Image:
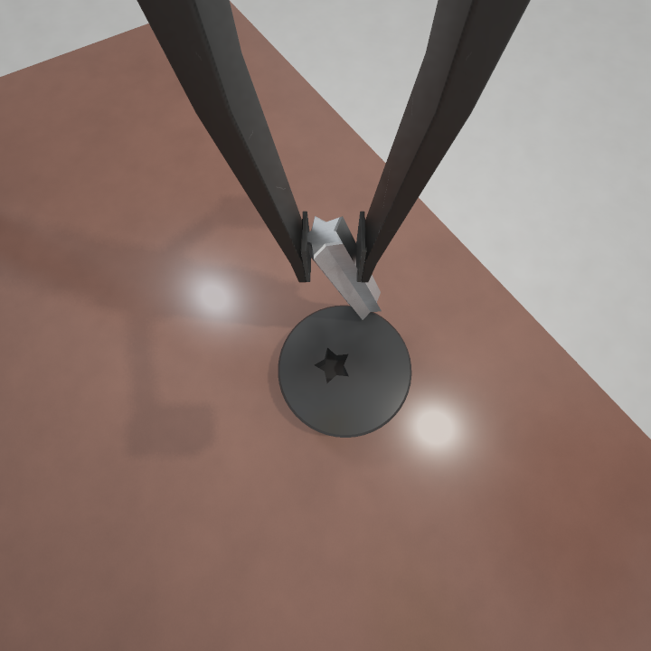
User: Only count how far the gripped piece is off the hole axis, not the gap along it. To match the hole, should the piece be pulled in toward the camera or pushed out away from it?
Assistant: Pulled in
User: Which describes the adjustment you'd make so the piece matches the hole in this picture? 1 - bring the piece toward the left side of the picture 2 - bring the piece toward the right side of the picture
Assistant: 1
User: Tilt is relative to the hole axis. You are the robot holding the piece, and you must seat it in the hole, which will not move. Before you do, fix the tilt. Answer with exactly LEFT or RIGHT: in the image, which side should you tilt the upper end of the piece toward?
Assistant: RIGHT
